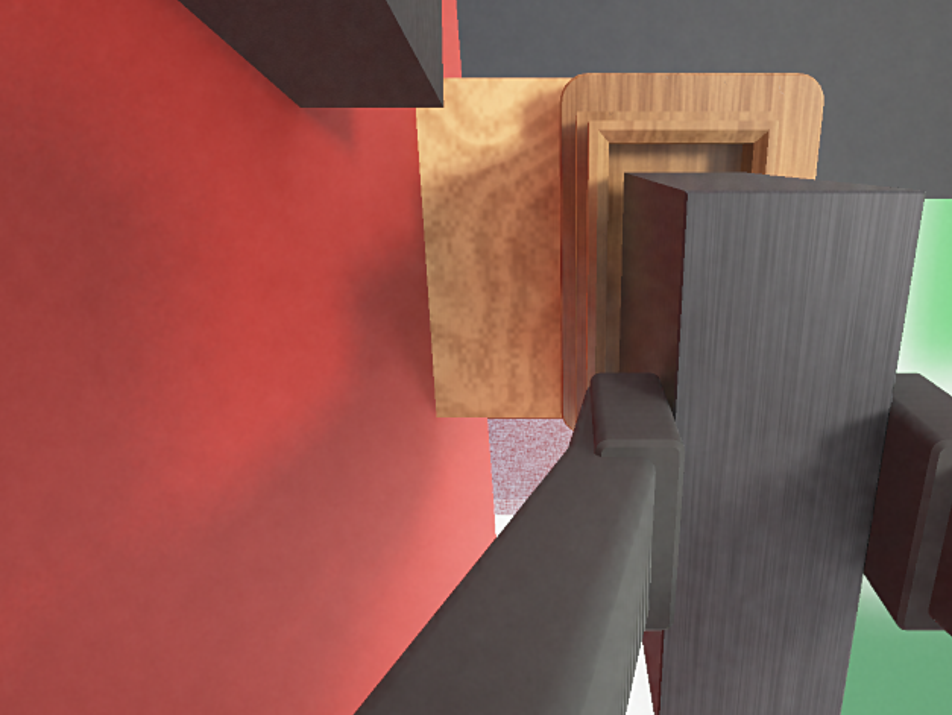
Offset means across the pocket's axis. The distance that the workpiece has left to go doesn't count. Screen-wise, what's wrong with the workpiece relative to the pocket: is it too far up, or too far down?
It's too far down on the screen.
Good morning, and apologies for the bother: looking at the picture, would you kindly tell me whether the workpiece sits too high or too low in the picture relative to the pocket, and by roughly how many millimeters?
Too low, by 2 mm
